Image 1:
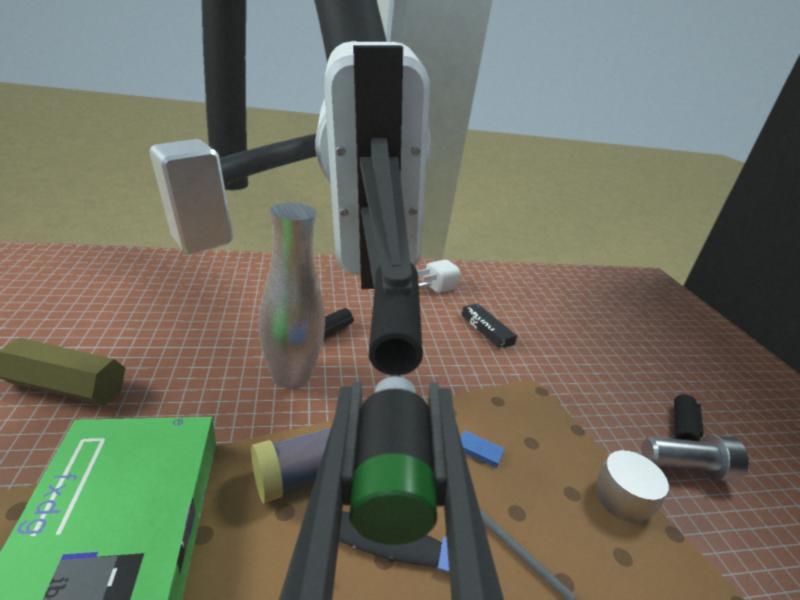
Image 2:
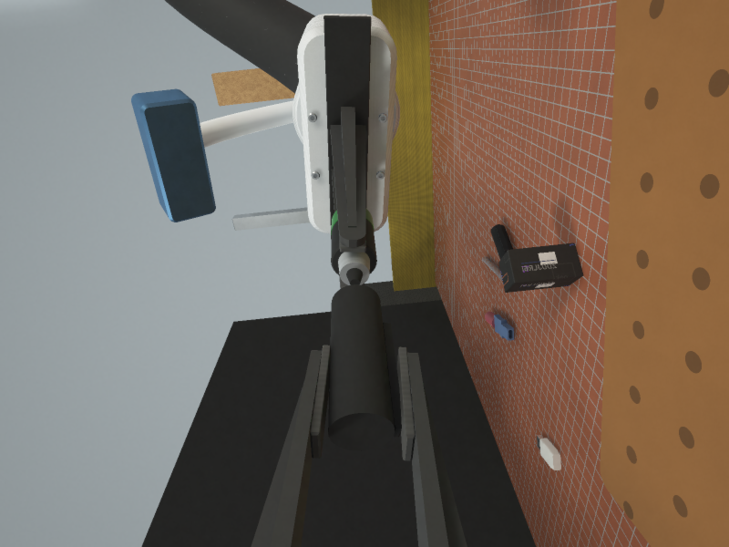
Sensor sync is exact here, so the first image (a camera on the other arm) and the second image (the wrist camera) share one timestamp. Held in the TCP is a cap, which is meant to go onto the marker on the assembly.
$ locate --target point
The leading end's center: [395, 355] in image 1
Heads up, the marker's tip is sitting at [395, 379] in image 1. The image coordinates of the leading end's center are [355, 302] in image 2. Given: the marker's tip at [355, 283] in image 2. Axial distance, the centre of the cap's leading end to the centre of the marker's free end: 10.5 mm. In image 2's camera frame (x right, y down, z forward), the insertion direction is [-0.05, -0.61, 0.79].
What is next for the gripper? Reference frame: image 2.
It's lined up and straight, so slide it straight on.
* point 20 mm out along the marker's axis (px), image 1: [396, 335]
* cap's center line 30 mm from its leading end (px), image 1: [396, 300]
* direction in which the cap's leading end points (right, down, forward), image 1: [0.00, 0.53, -0.85]
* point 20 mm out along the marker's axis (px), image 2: [356, 323]
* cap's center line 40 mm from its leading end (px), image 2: [360, 407]
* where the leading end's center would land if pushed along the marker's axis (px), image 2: [355, 282]
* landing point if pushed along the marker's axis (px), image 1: [395, 379]
